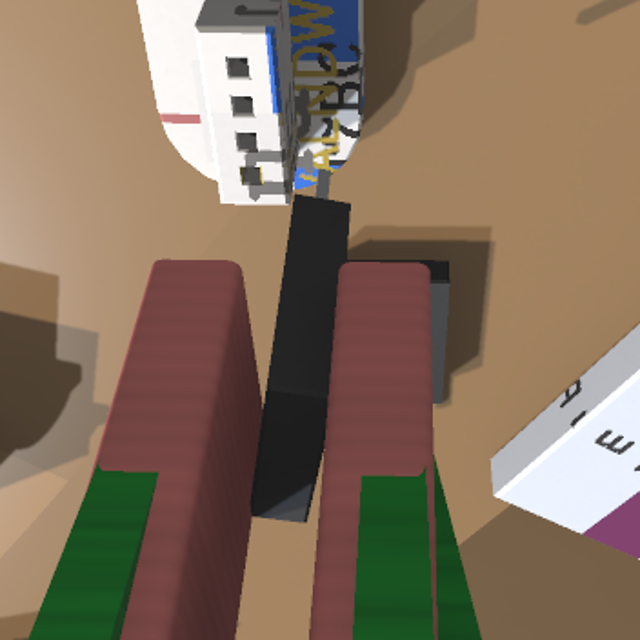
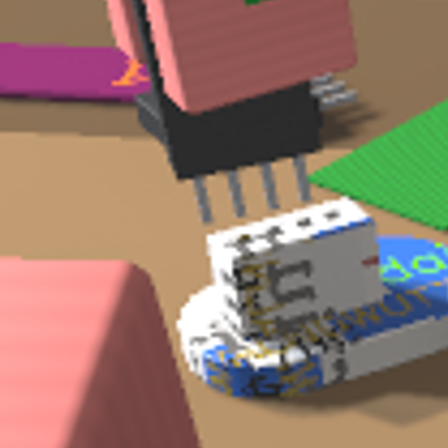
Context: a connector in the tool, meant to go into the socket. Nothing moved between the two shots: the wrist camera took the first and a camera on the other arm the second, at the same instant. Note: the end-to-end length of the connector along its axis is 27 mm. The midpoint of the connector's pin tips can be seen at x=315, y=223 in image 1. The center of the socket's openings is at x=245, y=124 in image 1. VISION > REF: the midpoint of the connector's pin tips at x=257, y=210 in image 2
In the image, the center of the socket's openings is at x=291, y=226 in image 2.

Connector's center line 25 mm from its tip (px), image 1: x=291, y=438
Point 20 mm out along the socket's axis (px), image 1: x=211, y=257
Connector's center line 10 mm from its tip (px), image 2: x=239, y=125
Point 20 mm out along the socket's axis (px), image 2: x=268, y=57
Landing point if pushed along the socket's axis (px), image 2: x=265, y=266
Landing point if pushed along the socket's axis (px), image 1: x=320, y=183

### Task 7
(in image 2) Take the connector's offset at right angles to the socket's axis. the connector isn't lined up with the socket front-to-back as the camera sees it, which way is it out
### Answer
forward, toward the camera

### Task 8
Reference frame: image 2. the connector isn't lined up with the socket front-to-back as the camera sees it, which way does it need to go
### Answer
back, away from the camera

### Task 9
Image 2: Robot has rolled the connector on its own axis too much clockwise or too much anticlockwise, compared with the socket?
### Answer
clockwise

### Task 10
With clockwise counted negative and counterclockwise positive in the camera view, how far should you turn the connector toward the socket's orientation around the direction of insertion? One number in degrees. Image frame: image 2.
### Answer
+11°

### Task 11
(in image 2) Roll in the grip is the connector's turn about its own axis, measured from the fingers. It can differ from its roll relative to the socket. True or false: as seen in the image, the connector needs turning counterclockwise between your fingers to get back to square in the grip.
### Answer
True

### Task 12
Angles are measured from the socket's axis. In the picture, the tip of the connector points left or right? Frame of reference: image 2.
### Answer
right

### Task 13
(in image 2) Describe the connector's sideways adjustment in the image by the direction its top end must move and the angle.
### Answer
Right, 3°

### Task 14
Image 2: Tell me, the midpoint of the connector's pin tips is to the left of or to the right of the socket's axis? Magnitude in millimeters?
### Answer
Left, 3 mm
